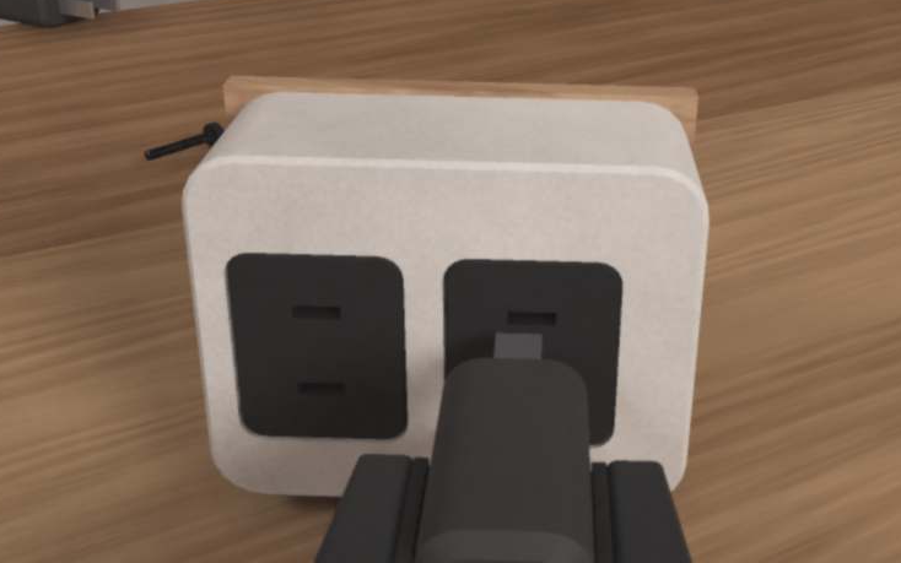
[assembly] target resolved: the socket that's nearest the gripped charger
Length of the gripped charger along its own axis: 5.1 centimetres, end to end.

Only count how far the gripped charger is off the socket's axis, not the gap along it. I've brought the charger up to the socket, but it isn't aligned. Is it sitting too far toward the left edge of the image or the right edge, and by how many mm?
The left edge, 2 mm
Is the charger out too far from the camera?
Yes
